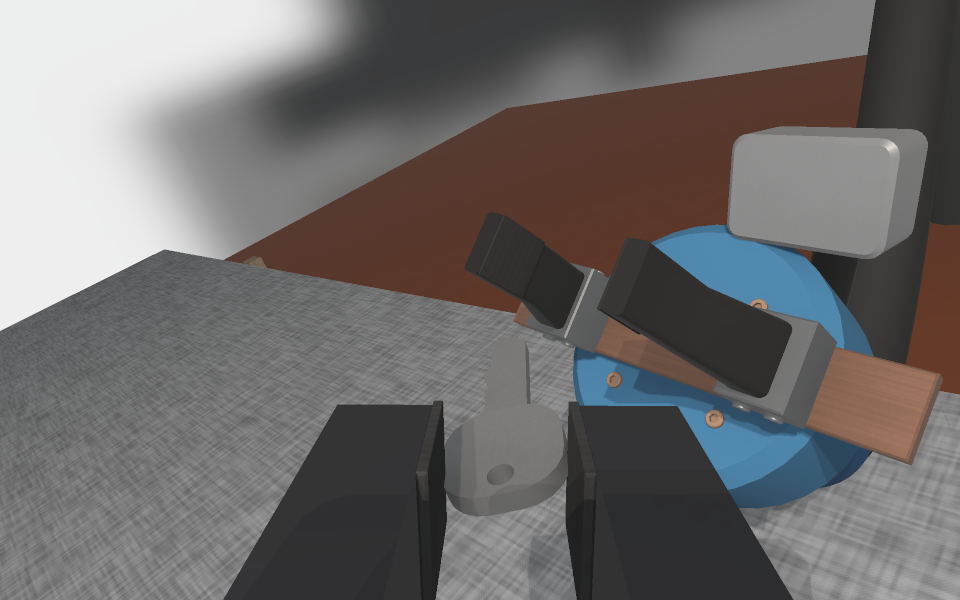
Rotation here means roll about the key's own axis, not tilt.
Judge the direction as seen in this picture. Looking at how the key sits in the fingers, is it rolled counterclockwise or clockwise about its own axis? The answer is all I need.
Counterclockwise

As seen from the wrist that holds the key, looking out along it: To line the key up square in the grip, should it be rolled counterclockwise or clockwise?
Clockwise

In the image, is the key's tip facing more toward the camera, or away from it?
Away
